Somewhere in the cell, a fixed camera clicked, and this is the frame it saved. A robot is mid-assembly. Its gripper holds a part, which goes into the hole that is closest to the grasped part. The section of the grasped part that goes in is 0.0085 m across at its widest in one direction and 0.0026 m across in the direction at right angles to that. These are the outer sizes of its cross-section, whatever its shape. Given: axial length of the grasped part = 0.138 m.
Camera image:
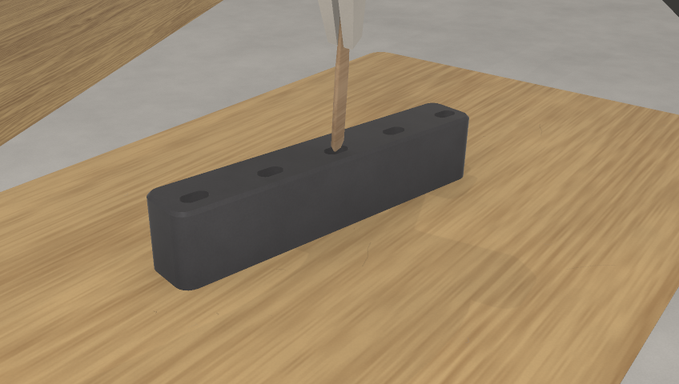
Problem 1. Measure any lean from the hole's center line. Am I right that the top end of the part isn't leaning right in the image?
No
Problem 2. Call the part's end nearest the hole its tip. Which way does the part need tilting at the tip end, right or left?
Right
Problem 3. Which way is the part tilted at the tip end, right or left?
Left
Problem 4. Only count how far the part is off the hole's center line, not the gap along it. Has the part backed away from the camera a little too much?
No
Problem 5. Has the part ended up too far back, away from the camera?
No
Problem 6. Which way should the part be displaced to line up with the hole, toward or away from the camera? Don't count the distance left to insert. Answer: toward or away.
away
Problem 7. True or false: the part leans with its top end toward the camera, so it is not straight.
True
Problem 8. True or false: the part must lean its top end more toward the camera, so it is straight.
False
